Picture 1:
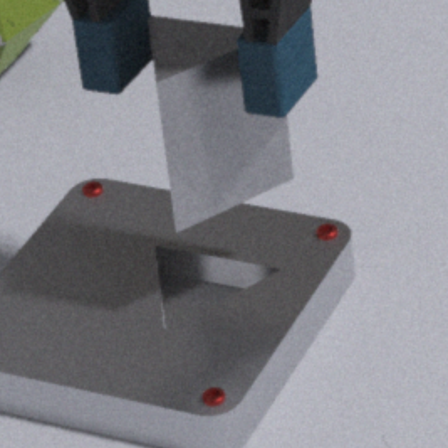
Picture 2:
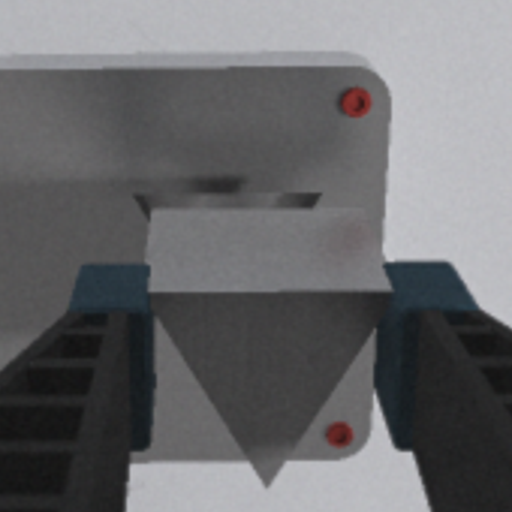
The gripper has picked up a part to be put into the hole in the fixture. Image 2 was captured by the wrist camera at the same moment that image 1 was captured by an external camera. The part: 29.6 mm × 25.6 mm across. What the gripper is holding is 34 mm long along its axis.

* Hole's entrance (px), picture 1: [200, 280]
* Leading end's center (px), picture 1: [212, 189]
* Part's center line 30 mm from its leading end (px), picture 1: [196, 62]
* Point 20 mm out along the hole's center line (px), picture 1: [189, 203]
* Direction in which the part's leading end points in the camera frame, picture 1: [0.10, 0.84, 0.53]
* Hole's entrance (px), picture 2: [227, 245]
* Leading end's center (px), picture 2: [256, 266]
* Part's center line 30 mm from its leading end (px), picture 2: [267, 345]
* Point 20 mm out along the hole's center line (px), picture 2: [233, 293]
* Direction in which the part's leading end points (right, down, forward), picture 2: [0.02, -0.36, 0.93]
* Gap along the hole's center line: 20.9 mm
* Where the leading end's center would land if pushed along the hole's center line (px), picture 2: [247, 218]
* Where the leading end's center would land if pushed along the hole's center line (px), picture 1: [222, 271]

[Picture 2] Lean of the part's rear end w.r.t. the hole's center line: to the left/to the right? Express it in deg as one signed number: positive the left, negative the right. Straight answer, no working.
+1

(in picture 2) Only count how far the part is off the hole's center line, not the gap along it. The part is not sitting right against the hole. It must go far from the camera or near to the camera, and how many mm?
Far from the camera, by 4.0 mm.

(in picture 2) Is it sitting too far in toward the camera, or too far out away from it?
Too far in toward the camera

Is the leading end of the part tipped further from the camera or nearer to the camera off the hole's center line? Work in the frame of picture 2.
Further

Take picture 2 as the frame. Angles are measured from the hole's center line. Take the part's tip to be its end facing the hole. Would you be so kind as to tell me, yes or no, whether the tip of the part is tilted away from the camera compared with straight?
Yes

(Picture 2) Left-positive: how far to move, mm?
3.8 mm
